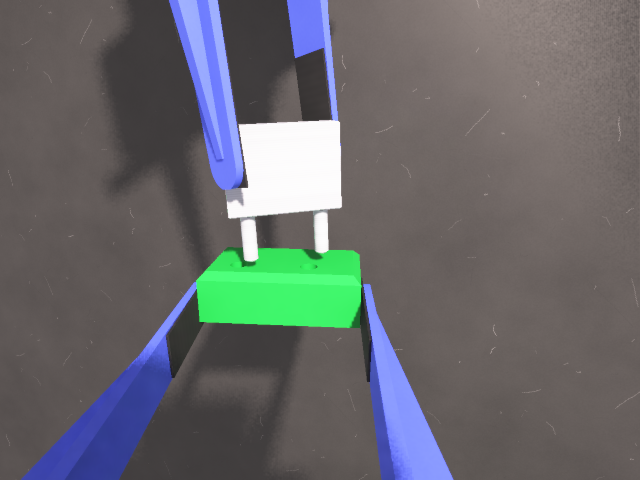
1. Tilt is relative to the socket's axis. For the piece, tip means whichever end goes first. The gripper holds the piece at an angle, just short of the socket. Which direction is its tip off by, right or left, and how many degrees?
Right, 2.5 degrees
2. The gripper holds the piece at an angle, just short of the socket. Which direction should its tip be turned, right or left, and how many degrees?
Left, 2.5 degrees
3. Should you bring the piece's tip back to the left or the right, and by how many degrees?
The left, 2.5°
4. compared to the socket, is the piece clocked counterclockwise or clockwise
counterclockwise
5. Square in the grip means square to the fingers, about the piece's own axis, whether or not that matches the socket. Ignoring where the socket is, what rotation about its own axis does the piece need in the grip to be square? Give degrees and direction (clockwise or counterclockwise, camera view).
29.3° counterclockwise
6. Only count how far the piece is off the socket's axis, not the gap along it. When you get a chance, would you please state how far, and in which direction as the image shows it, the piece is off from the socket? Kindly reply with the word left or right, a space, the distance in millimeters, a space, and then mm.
right 4.3 mm
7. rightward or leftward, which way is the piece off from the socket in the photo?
rightward
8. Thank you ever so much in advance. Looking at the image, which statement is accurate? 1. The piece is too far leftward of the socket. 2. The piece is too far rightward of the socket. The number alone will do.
2
